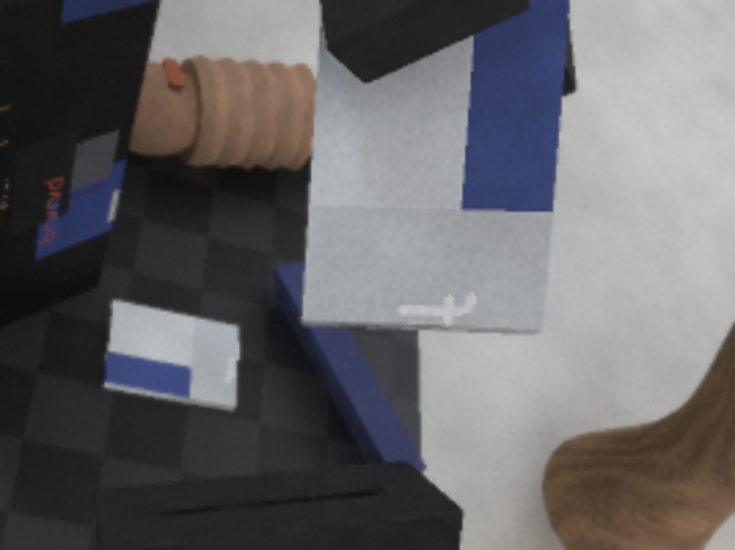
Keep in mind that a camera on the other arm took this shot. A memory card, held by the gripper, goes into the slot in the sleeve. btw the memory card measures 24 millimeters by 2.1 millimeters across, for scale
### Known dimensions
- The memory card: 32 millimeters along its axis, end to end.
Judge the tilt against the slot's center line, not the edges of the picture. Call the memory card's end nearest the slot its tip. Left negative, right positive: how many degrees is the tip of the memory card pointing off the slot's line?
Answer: -2°
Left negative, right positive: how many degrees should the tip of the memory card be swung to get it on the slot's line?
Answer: 2°
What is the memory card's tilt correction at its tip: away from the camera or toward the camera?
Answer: The tip needs 22° away from the camera.
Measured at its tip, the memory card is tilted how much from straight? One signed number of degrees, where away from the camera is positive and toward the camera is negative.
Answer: -22°
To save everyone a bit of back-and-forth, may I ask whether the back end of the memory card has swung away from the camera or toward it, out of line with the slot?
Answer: Away
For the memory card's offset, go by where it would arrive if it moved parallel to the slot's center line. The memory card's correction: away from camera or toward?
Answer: Toward the camera.
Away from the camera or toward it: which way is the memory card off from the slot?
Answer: away
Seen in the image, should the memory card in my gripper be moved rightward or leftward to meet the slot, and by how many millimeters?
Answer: Leftward, 14.8 mm
